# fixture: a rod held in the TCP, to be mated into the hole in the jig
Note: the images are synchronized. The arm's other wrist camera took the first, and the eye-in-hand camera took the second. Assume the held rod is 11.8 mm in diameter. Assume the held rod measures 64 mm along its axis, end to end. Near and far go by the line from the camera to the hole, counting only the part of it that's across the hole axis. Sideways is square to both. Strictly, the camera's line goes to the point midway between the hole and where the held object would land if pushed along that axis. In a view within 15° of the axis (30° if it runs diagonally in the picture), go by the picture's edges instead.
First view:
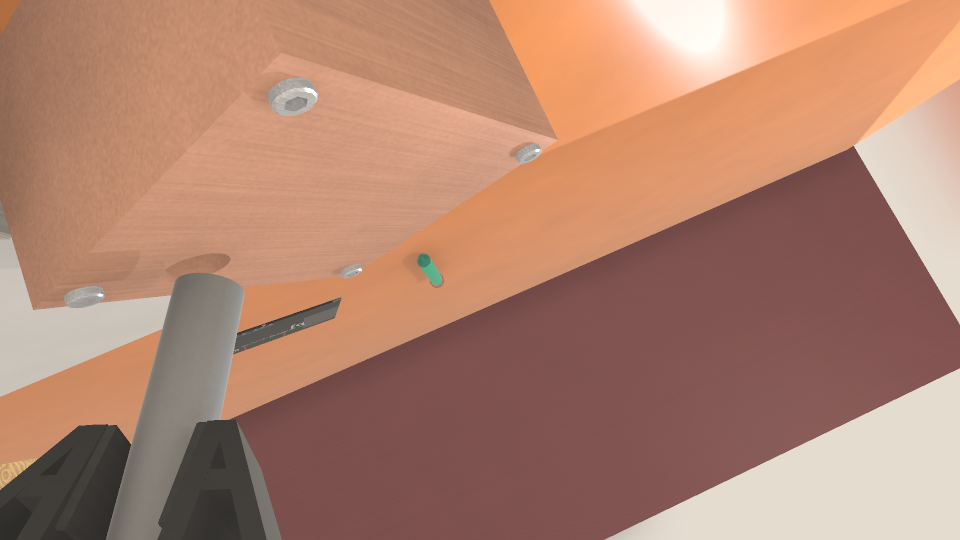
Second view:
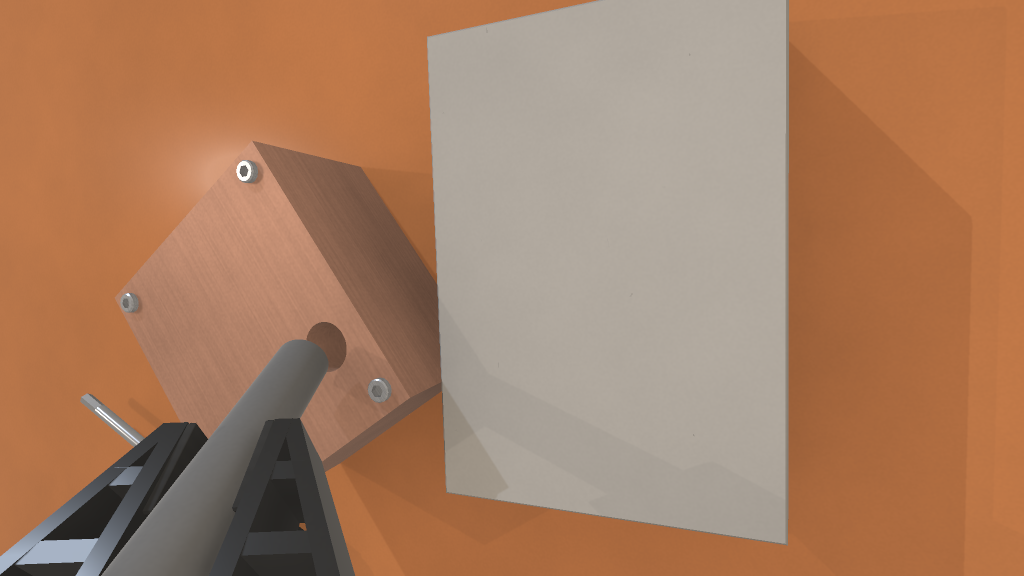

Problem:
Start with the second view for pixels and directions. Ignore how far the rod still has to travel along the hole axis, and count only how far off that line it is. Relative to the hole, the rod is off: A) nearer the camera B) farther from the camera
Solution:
B
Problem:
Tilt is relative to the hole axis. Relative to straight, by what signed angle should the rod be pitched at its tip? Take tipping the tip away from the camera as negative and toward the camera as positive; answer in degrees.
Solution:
+16°
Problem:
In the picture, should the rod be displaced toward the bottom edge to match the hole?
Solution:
No
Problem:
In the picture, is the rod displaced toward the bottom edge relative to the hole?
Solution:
Yes
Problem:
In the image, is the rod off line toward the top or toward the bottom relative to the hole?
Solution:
Toward the bottom
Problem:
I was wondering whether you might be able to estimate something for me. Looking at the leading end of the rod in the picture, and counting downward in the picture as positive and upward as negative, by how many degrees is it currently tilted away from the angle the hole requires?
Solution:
-24°
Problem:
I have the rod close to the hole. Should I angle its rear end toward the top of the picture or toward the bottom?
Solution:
Top
